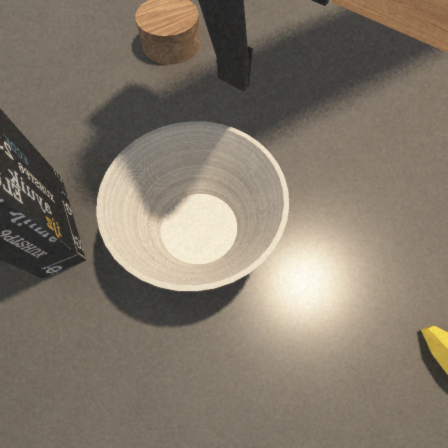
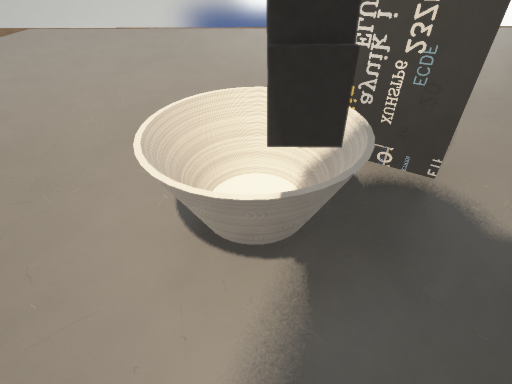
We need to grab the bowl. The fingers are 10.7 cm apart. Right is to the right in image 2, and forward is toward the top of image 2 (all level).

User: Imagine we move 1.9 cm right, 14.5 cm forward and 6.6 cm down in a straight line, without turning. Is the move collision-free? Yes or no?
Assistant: No
